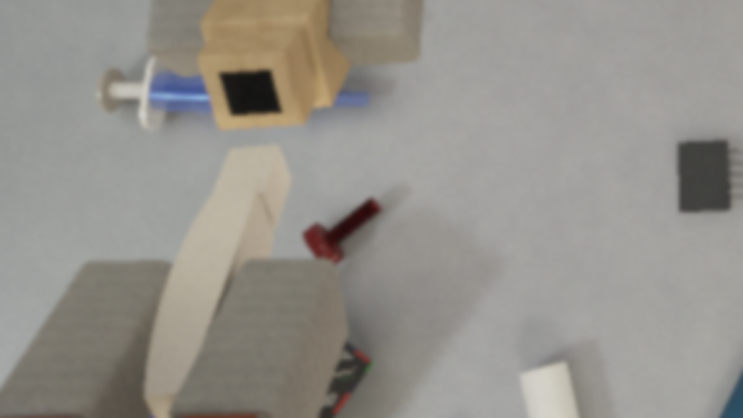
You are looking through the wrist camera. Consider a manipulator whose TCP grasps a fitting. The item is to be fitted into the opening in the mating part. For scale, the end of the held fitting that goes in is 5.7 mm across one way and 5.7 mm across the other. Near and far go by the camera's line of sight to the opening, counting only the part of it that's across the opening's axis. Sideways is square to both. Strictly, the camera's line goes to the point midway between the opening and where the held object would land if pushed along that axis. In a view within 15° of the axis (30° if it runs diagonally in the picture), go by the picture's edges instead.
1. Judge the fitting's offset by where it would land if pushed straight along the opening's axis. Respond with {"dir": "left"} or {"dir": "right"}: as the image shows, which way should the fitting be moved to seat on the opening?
{"dir": "left"}
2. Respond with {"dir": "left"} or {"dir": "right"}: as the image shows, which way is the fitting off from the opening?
{"dir": "right"}
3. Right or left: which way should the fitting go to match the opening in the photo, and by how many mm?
Left, 5.0 mm
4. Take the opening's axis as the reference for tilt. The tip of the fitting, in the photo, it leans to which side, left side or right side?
left
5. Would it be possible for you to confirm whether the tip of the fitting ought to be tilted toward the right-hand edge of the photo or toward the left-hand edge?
It ought to be tilted toward the right-hand edge.
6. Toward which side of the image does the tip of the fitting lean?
Left
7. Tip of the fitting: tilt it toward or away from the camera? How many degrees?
Away, 5°
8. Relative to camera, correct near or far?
Near
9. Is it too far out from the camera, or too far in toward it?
Too far out from the camera, 1.0 mm.
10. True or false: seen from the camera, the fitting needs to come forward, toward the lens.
True
